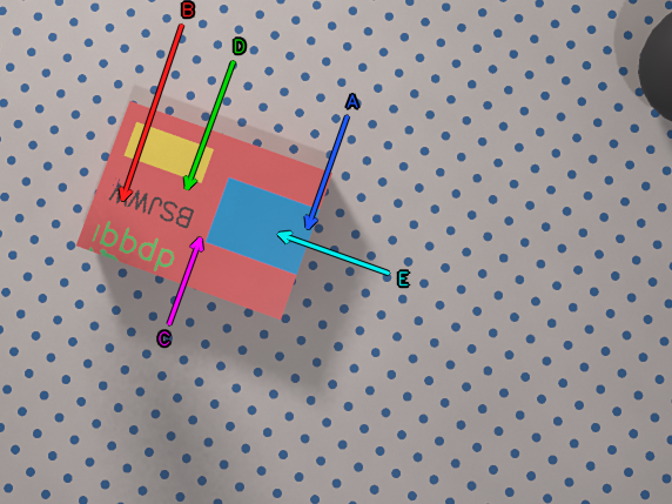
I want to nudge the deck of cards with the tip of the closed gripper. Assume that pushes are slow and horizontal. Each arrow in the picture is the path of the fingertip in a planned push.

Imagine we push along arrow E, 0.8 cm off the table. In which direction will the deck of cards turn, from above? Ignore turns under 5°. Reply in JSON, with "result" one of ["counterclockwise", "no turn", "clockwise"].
{"result": "no turn"}

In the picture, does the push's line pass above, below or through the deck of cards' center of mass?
Through it

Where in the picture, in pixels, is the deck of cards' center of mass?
(208, 208)
